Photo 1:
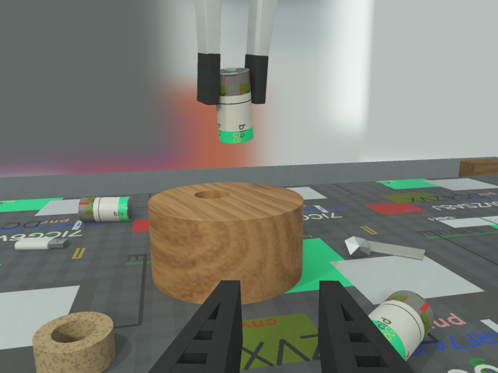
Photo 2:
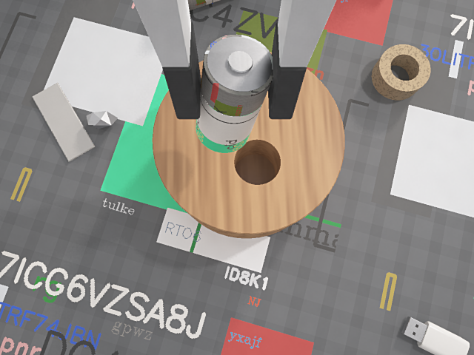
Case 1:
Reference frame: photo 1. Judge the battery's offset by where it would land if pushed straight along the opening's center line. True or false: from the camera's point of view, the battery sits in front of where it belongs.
False

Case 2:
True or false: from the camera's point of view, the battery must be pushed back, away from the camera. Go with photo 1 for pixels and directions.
False

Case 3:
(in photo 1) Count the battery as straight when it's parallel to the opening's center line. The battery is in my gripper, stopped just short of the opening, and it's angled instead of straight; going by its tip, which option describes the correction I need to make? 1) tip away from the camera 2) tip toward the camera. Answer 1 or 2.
2

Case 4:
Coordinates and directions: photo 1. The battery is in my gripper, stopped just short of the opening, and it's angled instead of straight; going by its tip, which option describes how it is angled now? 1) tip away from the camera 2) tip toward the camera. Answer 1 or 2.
1

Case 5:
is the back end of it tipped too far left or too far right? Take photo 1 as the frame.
left

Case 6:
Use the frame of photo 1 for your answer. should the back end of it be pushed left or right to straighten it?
right

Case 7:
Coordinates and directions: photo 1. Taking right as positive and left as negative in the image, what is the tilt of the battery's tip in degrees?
4°

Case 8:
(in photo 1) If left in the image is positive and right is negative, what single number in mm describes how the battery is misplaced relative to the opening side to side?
-19.4 mm

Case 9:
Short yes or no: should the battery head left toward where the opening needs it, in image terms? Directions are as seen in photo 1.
Yes

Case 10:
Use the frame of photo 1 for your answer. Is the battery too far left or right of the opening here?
right
